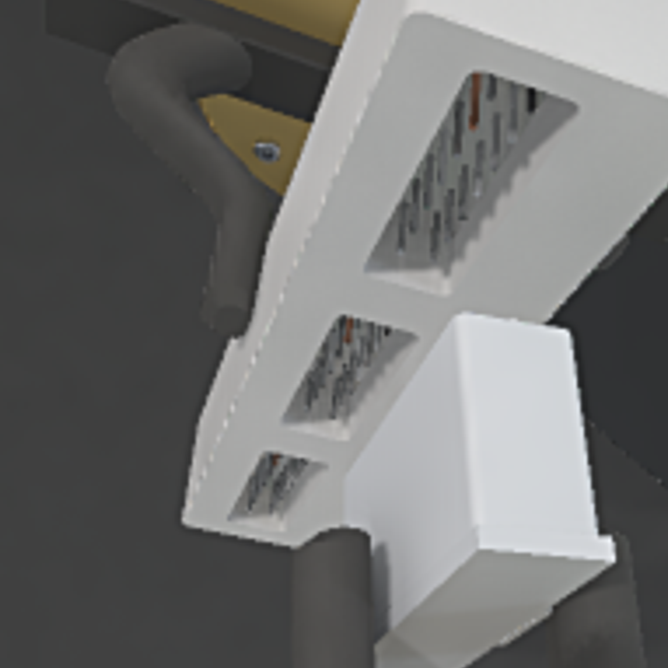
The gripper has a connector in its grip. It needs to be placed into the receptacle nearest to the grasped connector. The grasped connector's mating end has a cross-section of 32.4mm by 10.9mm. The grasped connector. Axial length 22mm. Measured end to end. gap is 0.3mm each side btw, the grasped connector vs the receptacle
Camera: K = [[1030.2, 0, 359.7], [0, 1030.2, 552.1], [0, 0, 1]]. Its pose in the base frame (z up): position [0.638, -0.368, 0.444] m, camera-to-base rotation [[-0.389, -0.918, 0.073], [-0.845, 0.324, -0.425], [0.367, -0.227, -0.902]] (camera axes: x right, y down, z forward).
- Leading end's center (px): (443, 414)
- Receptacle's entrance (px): (458, 199)
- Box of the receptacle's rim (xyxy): [359, 66, 584, 298]
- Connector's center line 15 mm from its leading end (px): (454, 556)
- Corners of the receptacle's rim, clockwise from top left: (471, 66), (584, 105), (448, 298), (359, 273)
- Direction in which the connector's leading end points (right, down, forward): [-0.04, -0.92, 0.38]
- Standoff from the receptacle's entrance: 26 mm
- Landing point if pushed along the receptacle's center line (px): (457, 201)
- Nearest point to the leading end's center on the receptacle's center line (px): (444, 413)
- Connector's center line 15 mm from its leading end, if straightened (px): (433, 557)
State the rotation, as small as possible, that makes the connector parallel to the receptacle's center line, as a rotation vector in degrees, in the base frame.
[-2, -3, -6]
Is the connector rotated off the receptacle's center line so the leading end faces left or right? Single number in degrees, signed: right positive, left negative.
-7
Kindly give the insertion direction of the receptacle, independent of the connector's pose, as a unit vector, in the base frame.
[0.84, -0.53, -0.09]
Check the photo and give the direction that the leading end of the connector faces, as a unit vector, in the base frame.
[0.89, -0.43, -0.15]
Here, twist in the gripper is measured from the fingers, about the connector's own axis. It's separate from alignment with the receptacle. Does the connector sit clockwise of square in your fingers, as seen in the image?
Yes
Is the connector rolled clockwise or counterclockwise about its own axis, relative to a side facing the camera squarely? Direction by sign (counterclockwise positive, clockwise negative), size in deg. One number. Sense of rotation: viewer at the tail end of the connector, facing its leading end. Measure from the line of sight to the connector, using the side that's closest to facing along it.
-25
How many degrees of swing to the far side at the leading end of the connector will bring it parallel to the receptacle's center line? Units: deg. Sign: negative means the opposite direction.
-1
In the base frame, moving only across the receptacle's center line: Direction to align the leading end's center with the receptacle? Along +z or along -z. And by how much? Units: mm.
0 mm
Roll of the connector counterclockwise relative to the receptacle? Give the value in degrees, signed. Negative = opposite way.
0
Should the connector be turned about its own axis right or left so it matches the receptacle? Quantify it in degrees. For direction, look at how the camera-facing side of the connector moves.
0°
